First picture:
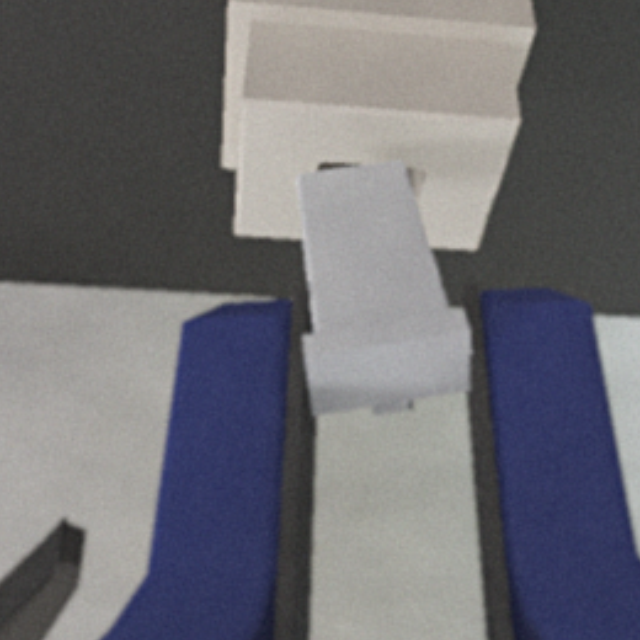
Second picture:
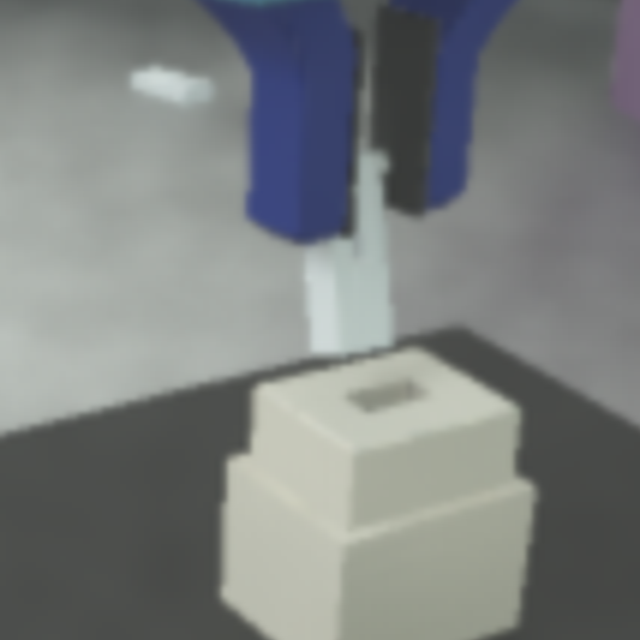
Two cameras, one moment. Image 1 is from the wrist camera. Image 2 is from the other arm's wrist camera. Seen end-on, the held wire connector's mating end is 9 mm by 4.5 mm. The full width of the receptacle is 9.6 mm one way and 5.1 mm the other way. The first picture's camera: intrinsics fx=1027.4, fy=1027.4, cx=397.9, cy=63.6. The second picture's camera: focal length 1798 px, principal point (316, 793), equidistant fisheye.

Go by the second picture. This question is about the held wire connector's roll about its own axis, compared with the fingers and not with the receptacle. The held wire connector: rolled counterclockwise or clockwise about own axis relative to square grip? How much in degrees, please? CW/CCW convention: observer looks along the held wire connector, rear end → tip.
Counterclockwise, 1 degree
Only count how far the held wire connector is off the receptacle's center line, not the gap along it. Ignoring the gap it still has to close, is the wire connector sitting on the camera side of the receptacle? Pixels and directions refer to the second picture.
No
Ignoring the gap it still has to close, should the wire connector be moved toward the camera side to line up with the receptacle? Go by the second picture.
Yes
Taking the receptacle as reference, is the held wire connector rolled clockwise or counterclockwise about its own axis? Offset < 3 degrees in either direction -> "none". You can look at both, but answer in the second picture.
Counterclockwise
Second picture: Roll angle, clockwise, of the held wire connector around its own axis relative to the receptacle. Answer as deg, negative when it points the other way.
-10
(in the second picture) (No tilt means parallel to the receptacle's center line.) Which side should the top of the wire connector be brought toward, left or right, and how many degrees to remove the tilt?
Right, 9°
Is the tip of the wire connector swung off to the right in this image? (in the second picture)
Yes.
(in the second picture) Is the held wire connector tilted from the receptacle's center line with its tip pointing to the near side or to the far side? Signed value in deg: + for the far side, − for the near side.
-19
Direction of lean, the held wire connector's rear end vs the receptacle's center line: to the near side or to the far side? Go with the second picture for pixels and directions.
Far side
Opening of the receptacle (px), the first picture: (369, 183)
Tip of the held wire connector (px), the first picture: (352, 187)
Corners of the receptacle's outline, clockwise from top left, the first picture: (318, 161), (427, 169), (418, 204), (313, 197)
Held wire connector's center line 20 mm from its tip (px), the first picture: (386, 350)
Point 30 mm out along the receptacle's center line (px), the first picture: (371, 528)
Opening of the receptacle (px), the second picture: (388, 395)
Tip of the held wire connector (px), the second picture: (353, 351)
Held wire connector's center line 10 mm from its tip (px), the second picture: (346, 263)
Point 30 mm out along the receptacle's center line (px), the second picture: (409, 140)
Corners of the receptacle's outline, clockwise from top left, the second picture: (339, 395), (407, 378), (435, 395), (367, 412)
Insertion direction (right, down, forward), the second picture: [-0.06, 0.79, 0.61]
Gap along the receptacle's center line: 4.1 mm
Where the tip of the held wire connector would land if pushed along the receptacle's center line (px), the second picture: (350, 384)
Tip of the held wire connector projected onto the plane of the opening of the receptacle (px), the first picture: (352, 150)
